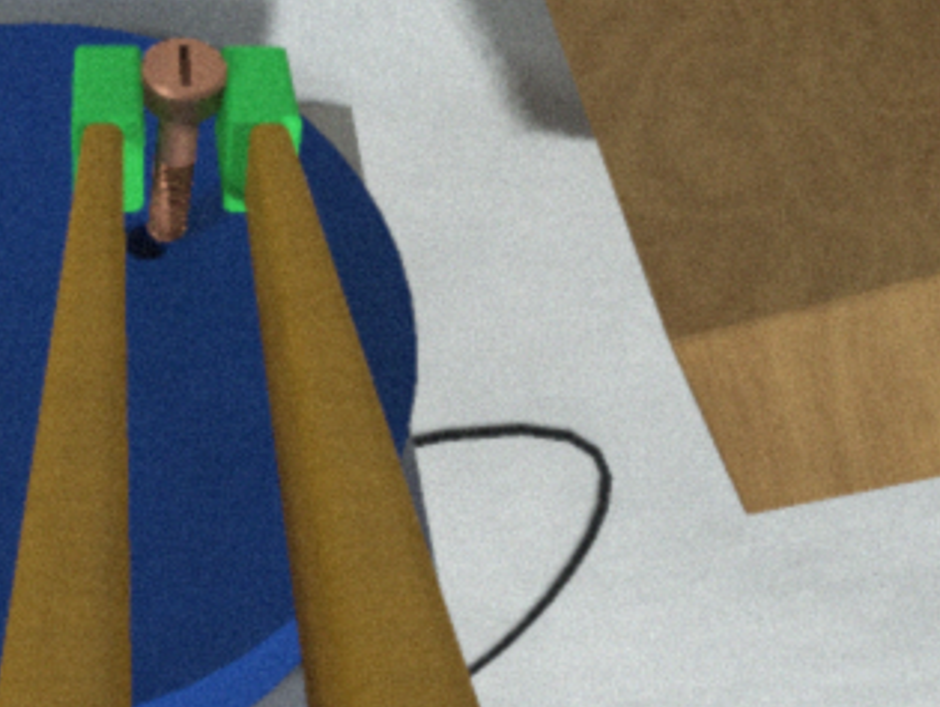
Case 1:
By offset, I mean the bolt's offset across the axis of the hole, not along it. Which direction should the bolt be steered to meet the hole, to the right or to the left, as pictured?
It should be steered to the left.
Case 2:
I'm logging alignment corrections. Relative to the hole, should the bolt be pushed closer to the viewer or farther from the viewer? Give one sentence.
It should be pushed closer to the viewer.
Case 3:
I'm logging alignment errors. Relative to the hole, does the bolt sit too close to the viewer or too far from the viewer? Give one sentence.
It sits too far from the viewer.
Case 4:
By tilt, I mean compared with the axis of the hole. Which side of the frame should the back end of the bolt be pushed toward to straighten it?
Left
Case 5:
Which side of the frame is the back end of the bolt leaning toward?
Right
